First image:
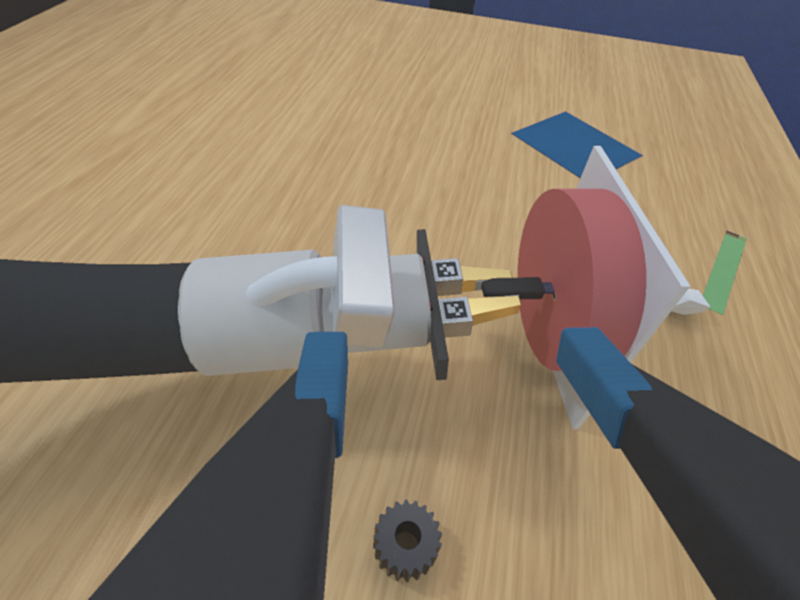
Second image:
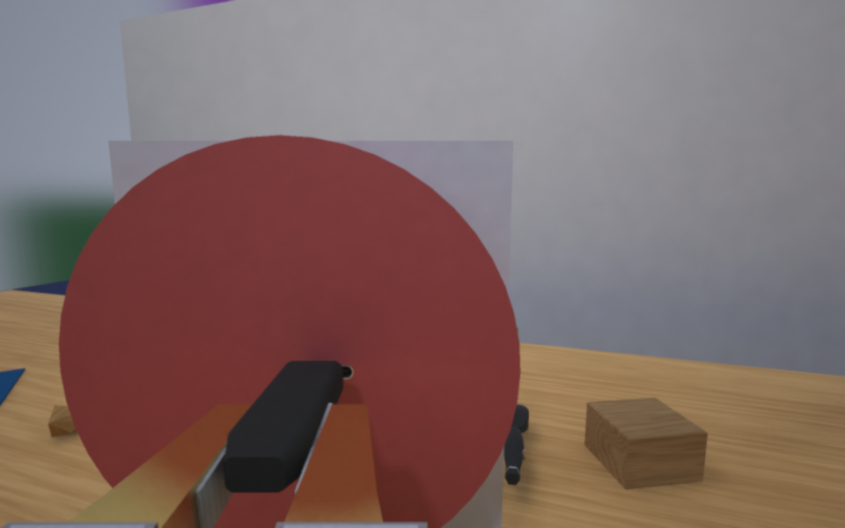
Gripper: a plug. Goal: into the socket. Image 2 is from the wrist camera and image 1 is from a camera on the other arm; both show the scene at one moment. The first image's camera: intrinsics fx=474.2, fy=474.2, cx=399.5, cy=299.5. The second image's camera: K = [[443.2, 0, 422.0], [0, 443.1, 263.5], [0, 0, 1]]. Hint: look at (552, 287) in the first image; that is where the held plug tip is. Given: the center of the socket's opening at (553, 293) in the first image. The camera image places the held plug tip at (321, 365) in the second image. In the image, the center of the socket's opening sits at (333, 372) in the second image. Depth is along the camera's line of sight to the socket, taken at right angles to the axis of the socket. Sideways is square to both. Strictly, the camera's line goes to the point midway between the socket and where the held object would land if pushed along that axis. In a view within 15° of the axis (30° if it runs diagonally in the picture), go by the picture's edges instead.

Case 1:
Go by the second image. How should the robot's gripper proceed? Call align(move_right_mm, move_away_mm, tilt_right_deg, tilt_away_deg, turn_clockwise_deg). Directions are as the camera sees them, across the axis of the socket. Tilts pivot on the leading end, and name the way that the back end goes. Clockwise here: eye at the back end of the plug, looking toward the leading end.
align(3.1, 0.2, 0, 1, 0)
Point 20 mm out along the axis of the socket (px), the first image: (519, 294)
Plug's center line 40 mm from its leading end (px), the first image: (485, 289)
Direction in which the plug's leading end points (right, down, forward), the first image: [0.99, -0.02, 0.11]
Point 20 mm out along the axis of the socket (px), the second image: (312, 413)
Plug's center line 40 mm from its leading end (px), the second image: (258, 468)
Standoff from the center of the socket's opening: 0 mm
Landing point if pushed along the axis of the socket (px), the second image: (321, 365)
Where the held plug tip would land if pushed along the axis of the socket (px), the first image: (552, 287)

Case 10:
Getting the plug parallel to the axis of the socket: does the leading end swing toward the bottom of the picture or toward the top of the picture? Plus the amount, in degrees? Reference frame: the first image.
0°
